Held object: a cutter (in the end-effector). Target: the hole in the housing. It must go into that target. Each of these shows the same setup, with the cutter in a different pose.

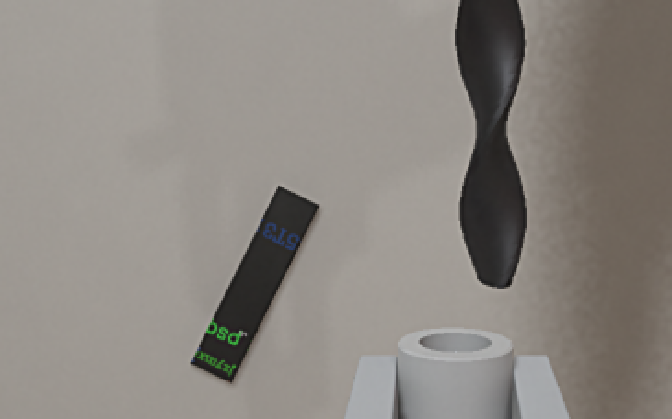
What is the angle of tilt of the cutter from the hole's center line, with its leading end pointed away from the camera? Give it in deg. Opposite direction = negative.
+2
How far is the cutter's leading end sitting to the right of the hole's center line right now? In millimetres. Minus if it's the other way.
+6.3
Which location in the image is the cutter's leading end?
(493, 280)
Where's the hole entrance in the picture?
(455, 342)

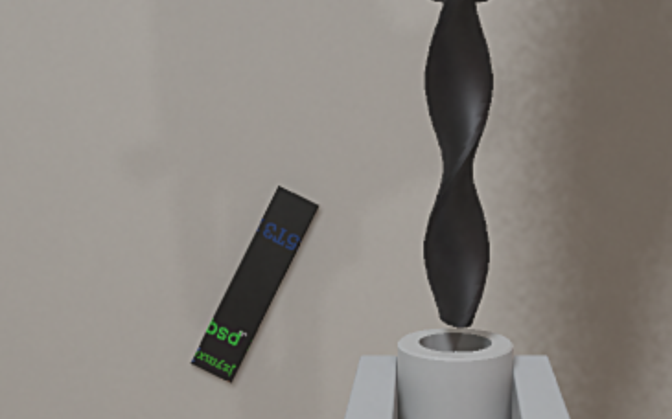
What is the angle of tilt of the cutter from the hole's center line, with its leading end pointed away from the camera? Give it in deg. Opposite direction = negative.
0
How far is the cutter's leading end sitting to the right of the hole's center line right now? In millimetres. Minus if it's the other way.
0.0
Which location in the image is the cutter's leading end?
(455, 320)
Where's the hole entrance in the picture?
(455, 342)

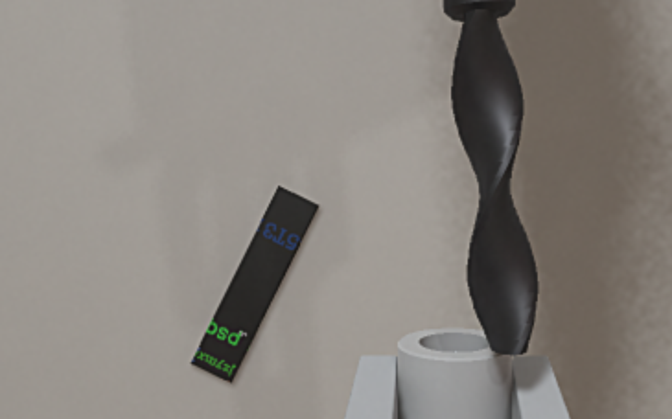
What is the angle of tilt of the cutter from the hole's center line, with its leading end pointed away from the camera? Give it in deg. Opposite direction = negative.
-6
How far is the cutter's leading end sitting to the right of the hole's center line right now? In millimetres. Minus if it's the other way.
+8.7
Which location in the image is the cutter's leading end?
(508, 349)
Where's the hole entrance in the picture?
(455, 342)

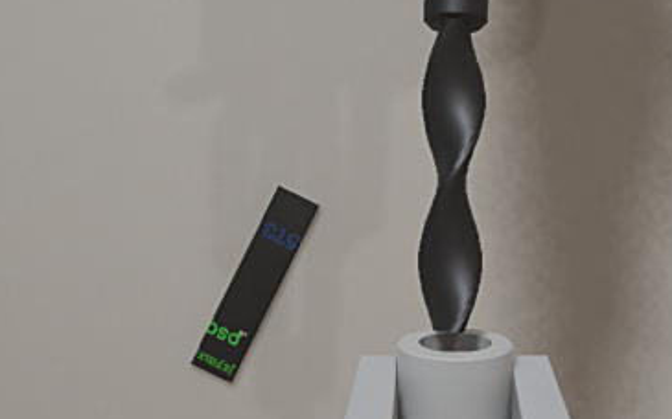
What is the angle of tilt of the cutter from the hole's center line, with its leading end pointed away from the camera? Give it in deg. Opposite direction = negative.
-12
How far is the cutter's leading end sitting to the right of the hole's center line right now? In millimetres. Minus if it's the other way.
-1.2
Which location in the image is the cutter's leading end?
(448, 330)
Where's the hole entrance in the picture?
(455, 342)

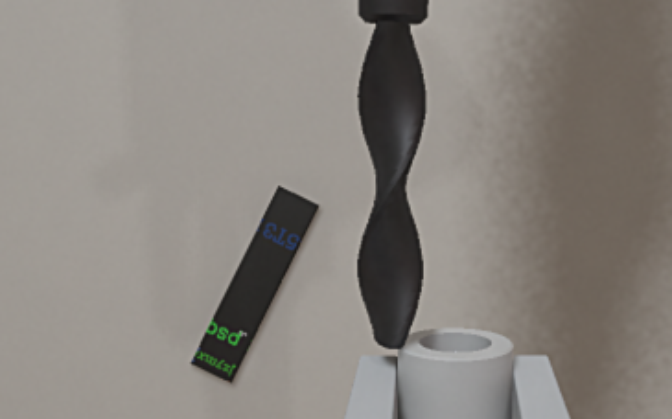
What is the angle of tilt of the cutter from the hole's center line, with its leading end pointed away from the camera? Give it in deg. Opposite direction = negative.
+1
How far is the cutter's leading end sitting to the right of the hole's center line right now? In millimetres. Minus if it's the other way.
-11.2
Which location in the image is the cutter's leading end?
(389, 340)
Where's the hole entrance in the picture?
(455, 342)

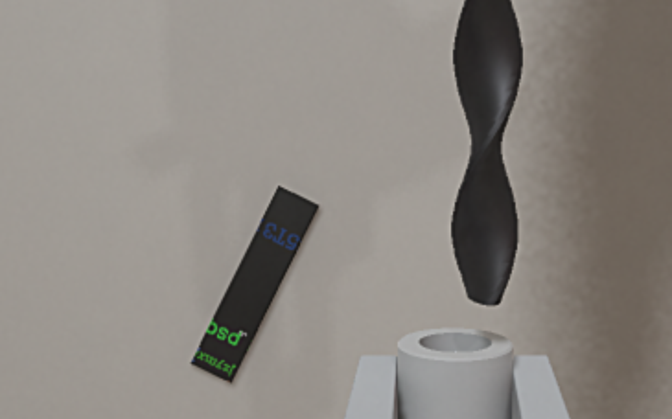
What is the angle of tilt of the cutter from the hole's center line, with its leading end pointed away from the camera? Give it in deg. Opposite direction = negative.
0
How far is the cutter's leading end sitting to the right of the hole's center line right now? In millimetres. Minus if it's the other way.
+4.6
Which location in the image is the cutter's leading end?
(483, 298)
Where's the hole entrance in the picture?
(455, 342)

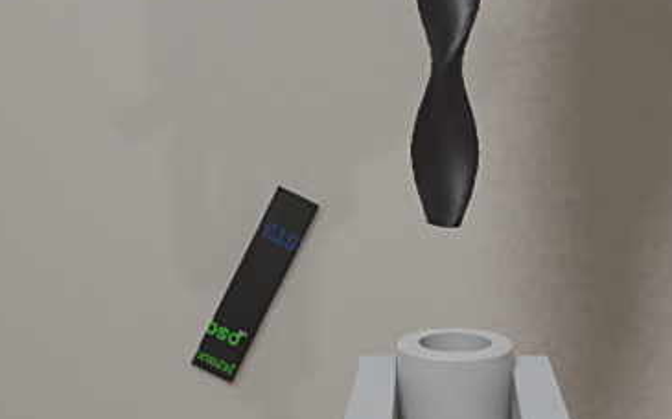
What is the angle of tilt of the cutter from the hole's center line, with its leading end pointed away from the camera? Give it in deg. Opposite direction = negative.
-1
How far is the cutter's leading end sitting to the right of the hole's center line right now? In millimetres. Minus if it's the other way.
-2.3
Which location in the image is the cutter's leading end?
(443, 223)
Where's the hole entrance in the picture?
(455, 342)

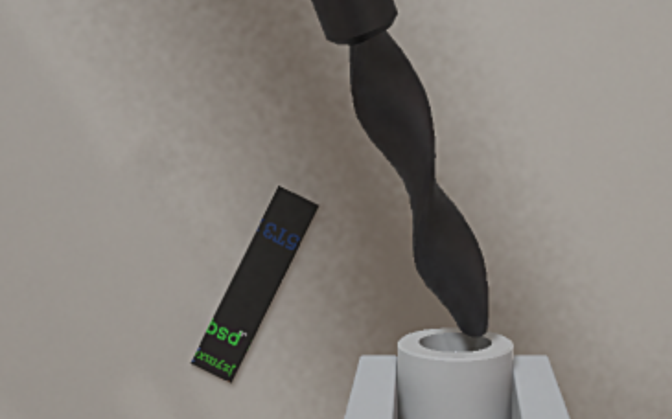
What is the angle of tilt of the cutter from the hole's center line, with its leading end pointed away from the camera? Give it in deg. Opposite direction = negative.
+18
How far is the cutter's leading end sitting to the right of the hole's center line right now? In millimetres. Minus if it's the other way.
+2.8
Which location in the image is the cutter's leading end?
(471, 321)
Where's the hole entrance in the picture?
(455, 342)
